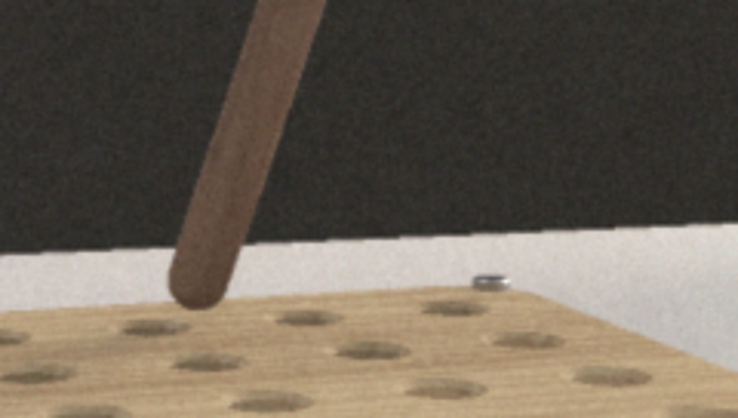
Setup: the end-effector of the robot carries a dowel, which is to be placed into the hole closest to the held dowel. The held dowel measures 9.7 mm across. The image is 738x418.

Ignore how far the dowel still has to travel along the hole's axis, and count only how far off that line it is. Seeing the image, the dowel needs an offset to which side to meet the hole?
The left
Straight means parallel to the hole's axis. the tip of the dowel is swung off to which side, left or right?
left
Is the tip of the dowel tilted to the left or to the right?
The tip is tilted to the left.
